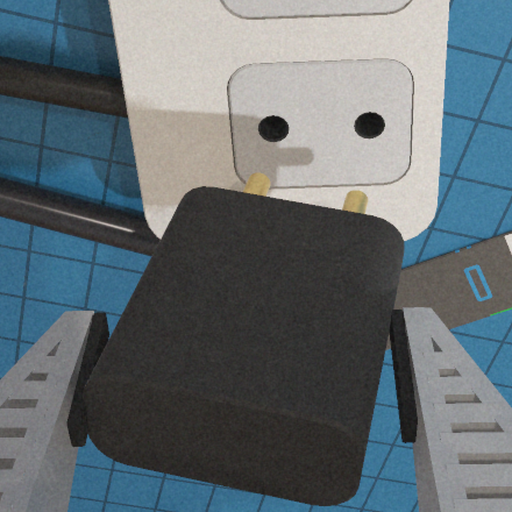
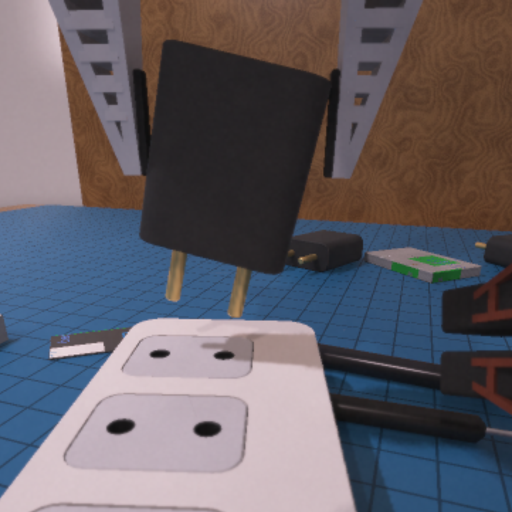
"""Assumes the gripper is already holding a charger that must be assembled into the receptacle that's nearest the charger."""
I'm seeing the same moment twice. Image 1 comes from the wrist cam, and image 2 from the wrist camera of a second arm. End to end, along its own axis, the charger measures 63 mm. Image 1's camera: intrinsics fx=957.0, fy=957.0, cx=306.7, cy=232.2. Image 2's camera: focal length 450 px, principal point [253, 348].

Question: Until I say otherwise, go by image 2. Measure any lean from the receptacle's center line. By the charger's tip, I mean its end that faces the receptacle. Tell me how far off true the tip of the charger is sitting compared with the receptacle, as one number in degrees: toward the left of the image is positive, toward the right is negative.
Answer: 12.3°

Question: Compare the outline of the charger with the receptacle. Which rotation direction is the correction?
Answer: Counterclockwise

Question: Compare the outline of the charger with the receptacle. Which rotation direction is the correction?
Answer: Counterclockwise

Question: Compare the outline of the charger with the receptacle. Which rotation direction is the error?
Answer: Clockwise

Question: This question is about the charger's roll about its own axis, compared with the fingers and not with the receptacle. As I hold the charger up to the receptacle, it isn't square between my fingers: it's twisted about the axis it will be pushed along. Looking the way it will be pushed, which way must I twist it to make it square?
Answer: Counterclockwise

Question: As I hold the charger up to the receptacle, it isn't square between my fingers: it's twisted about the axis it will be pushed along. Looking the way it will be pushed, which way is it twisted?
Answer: Clockwise

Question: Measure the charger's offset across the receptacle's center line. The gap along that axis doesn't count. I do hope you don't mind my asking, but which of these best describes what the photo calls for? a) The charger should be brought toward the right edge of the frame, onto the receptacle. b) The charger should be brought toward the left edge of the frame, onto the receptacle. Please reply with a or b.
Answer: b

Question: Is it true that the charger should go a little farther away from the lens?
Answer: No
